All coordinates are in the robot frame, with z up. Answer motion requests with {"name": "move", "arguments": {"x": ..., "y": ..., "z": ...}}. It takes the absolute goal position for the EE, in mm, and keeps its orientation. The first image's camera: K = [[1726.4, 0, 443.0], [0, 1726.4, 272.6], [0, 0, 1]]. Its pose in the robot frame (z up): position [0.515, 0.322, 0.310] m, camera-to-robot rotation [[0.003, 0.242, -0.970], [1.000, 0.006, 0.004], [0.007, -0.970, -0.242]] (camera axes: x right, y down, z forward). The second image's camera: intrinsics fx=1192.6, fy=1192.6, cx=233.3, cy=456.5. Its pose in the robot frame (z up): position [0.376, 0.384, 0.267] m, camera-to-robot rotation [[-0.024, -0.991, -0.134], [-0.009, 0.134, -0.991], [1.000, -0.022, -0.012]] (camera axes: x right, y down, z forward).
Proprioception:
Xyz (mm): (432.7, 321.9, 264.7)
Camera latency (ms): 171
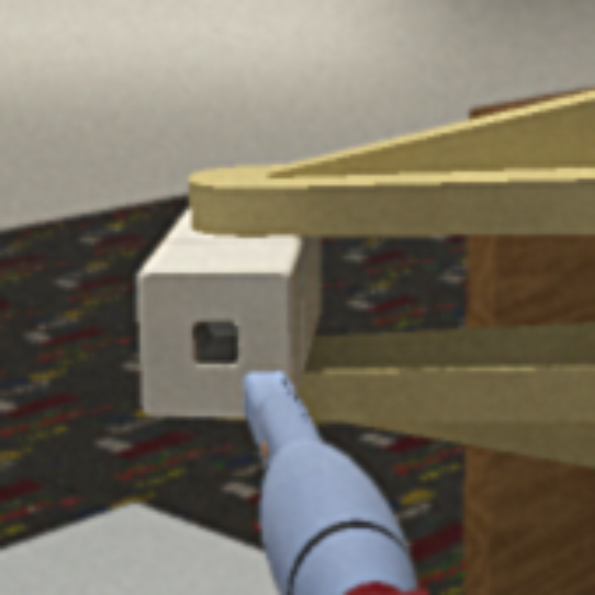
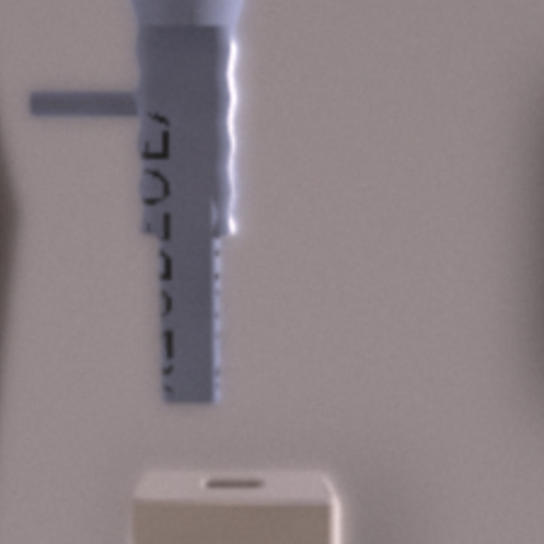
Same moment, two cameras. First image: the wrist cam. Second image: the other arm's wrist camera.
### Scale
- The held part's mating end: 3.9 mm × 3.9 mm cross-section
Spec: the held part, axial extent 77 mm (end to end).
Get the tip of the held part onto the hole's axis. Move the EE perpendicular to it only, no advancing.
{"name": "move", "arguments": {"x": 432.6, "y": 316.8, "z": 267.4}}
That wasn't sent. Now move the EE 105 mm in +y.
{"name": "move", "arguments": {"x": 432.7, "y": 426.9, "z": 264.7}}
